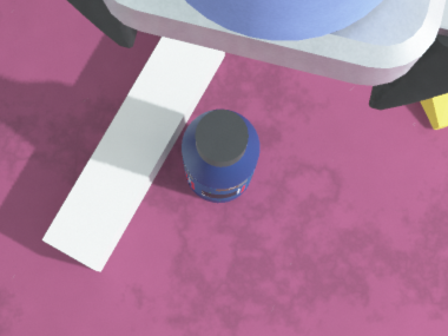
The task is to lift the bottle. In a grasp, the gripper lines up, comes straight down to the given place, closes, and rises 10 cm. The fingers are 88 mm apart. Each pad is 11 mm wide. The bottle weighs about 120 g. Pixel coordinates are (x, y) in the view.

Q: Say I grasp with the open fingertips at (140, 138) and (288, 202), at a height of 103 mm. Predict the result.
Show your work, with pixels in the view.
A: Way in: clear.
The fingers overlap it by 23 mm from their tips.
They meet a corner or a slope.
That's too steep for friction to hold.
Answer: It slips out as the fingers close.
